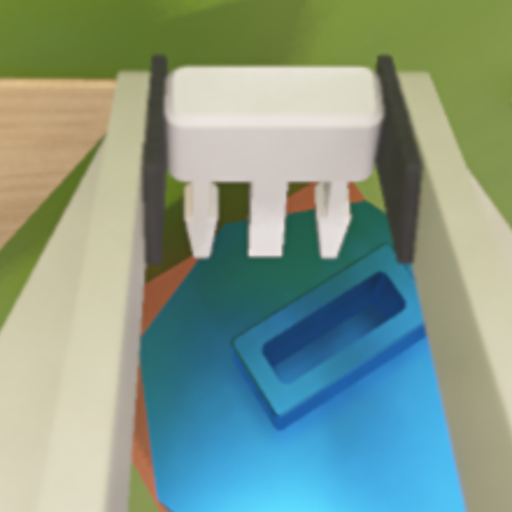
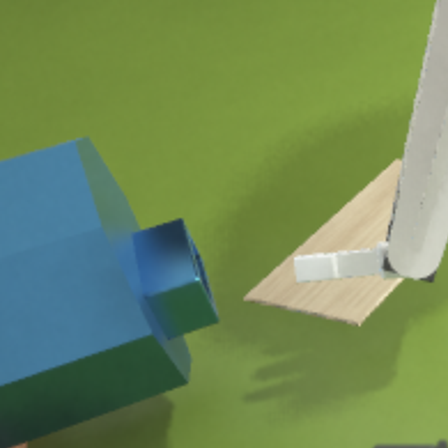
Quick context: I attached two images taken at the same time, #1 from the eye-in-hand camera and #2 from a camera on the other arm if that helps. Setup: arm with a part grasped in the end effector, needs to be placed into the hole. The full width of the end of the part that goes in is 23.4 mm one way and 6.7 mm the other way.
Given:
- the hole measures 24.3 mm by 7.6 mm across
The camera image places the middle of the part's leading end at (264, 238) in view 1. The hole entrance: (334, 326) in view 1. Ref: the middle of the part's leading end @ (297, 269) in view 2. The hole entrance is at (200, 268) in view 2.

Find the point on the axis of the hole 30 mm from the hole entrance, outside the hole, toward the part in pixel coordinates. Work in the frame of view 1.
(341, 273)

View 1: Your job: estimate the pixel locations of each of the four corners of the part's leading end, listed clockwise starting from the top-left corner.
(193, 218), (333, 218), (336, 257), (193, 257)

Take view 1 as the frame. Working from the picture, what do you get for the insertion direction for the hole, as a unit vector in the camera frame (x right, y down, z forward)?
[0.06, 0.46, 0.89]

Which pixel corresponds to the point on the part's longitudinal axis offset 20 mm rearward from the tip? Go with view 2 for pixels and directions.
(373, 261)

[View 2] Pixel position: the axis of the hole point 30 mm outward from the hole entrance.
(317, 230)

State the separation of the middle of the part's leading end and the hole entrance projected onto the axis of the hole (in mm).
22 mm

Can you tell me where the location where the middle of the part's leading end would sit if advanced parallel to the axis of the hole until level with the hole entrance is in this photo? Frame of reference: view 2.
(216, 296)

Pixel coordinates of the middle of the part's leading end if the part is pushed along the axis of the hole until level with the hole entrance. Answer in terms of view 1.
(266, 278)

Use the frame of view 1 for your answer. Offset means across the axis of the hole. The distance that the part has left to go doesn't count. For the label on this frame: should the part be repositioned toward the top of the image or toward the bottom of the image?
Bottom

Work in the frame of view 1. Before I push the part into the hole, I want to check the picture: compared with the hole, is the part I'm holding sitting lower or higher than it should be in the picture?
higher

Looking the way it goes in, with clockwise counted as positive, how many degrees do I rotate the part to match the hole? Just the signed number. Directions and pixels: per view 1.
-31

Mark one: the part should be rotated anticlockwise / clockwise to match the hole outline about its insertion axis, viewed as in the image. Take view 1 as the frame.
anticlockwise

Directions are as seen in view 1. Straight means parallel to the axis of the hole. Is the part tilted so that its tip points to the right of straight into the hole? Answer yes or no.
no

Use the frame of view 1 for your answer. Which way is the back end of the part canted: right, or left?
It's canted right.

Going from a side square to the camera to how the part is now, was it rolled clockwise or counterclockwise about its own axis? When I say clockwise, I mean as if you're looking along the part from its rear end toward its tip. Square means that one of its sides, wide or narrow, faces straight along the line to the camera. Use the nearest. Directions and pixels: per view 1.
Counterclockwise

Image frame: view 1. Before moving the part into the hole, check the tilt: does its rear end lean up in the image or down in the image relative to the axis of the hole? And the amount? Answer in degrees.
Up, 13°

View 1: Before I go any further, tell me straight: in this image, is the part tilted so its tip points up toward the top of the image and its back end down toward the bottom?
No

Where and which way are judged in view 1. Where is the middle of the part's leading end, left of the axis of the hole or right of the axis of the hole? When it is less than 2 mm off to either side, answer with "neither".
Left
